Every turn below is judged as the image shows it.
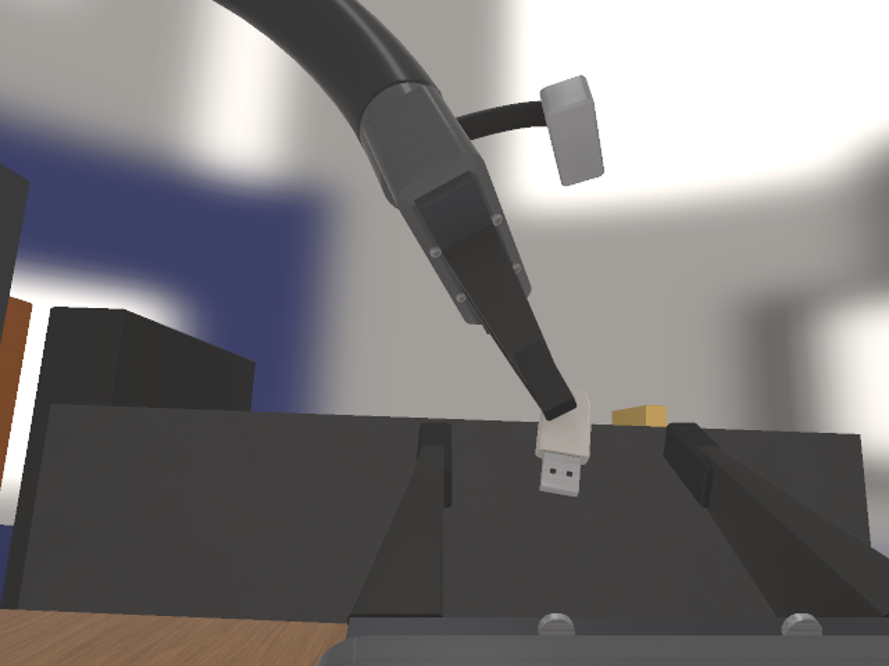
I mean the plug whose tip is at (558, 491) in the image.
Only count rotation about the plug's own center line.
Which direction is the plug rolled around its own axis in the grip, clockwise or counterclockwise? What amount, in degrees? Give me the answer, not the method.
Clockwise, 17.2°
